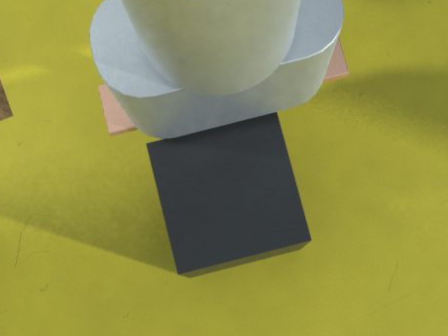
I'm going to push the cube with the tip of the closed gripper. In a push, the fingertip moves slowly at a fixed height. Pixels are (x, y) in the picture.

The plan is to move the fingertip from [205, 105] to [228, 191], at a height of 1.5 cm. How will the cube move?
It slides along with almost no turn.
